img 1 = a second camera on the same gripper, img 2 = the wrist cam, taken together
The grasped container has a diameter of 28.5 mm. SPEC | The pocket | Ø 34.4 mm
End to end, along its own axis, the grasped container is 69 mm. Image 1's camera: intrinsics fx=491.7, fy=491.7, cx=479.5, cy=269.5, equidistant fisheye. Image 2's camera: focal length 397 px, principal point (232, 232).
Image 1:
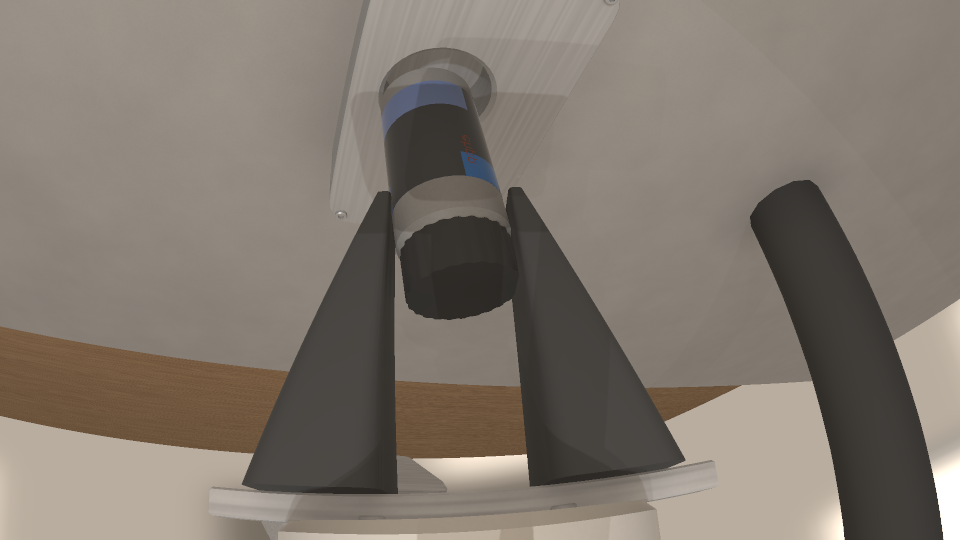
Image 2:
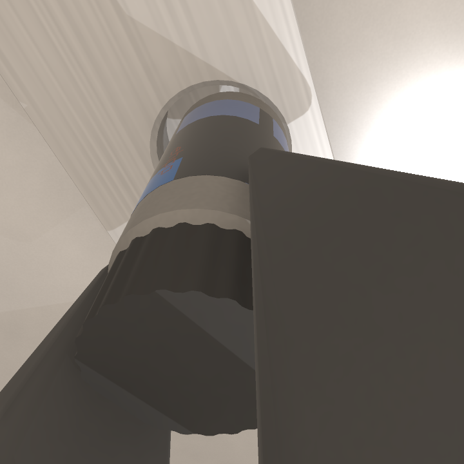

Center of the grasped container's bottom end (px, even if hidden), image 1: (425, 100)
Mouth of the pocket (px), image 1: (438, 97)
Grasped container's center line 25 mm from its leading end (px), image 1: (436, 156)
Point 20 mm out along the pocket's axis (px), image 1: (444, 139)
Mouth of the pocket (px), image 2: (220, 153)
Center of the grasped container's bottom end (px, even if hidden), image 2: (231, 145)
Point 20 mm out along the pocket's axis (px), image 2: (217, 189)
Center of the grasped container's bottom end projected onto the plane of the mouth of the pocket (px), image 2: (231, 144)
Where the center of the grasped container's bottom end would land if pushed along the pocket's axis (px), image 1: (425, 98)
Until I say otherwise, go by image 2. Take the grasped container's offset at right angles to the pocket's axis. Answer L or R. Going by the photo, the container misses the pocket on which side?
R
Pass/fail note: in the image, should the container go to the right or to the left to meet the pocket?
To the left
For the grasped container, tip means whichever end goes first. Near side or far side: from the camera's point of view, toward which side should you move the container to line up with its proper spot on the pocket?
Far side
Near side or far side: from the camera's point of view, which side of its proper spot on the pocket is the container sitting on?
Near side
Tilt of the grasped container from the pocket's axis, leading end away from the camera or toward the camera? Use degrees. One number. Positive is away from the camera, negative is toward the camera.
-1
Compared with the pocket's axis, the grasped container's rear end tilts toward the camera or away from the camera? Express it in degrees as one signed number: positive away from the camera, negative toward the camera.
+1
